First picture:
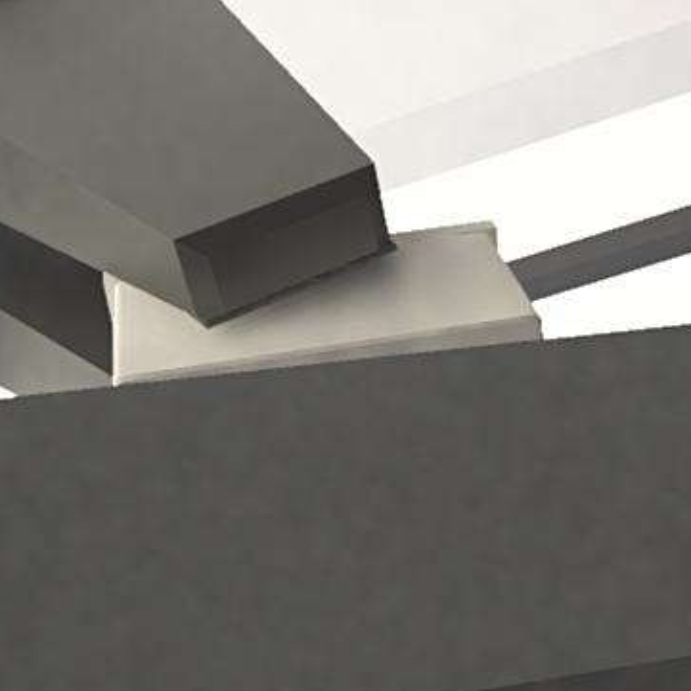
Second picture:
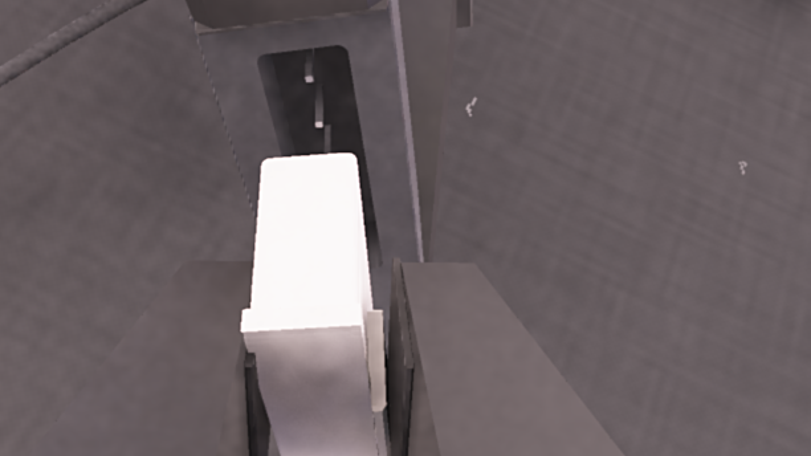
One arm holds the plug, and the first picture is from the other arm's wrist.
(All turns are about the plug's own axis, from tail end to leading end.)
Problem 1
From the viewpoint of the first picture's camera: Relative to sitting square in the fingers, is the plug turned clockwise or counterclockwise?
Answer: Clockwise
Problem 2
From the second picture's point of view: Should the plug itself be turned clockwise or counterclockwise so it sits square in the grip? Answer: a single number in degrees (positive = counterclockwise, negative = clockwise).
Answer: -6
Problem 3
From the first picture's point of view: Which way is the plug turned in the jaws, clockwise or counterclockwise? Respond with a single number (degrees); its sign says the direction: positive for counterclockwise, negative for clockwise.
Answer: -6
